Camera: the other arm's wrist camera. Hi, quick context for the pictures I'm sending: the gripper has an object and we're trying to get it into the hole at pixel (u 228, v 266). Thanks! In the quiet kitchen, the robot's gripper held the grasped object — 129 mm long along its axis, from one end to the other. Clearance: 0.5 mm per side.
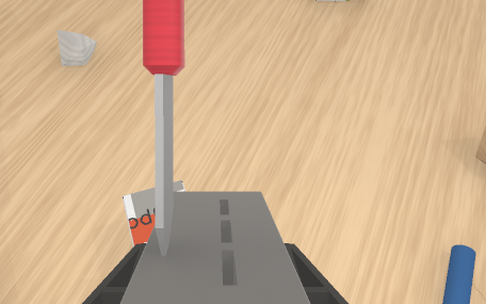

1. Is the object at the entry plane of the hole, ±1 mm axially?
Yes
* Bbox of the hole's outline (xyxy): [221, 250, 237, 285]
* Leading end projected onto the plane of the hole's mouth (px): (165, 251)
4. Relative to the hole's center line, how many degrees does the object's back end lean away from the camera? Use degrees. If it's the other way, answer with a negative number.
0
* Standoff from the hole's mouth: 0.2 mm
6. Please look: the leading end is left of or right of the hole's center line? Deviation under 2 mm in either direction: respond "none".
Left
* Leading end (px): (165, 250)
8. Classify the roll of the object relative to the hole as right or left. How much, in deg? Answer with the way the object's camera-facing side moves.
Left, 1°
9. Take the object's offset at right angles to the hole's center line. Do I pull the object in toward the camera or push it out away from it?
Pull it in toward the camera, 9.9 mm.
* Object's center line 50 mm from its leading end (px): (164, 31)
